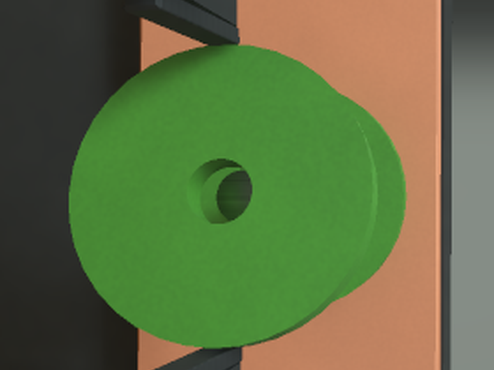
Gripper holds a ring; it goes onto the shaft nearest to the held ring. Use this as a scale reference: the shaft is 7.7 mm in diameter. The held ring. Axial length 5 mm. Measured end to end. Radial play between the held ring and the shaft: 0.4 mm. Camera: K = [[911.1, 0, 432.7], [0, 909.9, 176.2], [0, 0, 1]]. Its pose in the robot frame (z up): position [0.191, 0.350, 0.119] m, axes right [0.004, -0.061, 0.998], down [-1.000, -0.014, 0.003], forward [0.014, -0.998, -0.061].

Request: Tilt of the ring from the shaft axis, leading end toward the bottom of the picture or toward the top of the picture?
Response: Down
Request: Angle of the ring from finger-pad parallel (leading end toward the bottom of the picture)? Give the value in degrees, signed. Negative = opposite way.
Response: 10
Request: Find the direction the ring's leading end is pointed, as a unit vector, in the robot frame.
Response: [-0.17, -0.98, 0.00]
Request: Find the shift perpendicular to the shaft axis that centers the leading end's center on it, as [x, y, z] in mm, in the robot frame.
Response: [0.0, 0.0, 0.1]
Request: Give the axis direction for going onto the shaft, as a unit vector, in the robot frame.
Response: [0.00, -1.00, 0.00]
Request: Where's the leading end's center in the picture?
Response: (231, 198)
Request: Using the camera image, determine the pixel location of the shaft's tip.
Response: (243, 197)
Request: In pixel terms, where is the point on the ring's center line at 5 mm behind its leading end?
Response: (220, 191)
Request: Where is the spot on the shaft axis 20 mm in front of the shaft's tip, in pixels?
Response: (197, 198)
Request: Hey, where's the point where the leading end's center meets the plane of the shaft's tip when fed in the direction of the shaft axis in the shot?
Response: (242, 197)
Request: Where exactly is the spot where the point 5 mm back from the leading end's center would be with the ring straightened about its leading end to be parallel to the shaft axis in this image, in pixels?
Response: (220, 198)
